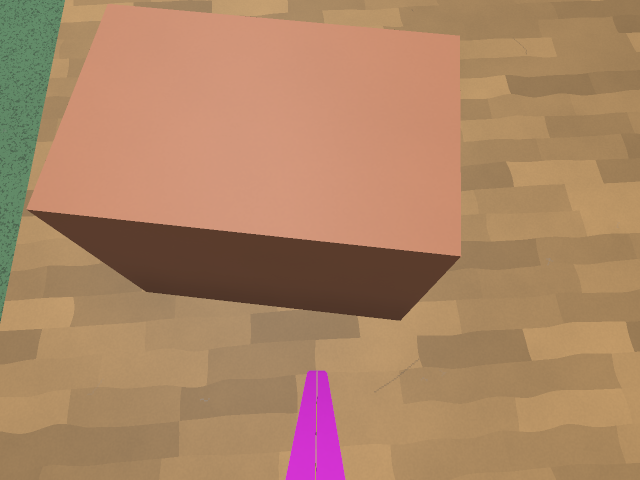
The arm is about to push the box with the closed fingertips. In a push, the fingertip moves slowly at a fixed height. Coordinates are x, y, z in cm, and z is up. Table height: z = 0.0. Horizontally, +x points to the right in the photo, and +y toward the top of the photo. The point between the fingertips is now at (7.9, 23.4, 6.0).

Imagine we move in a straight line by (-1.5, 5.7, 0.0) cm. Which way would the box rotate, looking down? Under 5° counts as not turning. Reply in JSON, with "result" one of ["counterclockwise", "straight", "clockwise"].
{"result": "straight"}

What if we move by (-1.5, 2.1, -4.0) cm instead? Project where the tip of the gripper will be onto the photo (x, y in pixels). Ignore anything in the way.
(271, 318)

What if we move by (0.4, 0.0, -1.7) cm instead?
(333, 381)

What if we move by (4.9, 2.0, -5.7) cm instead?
(448, 331)

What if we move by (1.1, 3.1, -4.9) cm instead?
(347, 298)

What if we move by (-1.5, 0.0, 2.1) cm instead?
(237, 369)

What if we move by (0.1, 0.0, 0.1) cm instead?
(321, 377)
